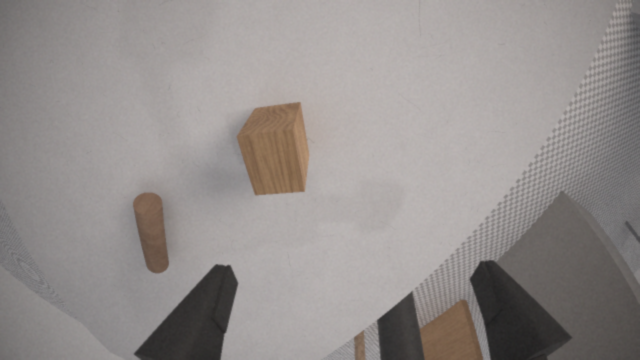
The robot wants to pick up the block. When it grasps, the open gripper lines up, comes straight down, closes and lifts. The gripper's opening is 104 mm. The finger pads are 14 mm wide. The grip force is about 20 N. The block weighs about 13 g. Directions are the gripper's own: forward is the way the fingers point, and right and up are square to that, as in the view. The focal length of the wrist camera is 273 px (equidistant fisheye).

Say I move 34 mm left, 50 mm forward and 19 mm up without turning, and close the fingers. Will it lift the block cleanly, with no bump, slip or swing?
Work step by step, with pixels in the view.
Open fingertips: (193, 170) and (390, 169)
Their height above the table: 12 mm
Way in: clear.
The fingers overlap it by 19 mm from their tips.
Width at the pads: 23 mm
Once gripped, the pads press on it head-on.
Weight: about 13 g
Center of mass: (277, 146), 13 mm horizontally from the middle of where it's gripped
The pads can hold that.
Answer: Yes.

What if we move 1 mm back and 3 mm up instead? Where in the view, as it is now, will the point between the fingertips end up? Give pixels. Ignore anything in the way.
(360, 276)

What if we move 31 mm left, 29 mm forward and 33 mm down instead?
(296, 268)

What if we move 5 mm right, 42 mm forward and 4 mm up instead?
(363, 203)

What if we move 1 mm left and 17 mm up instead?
(360, 251)
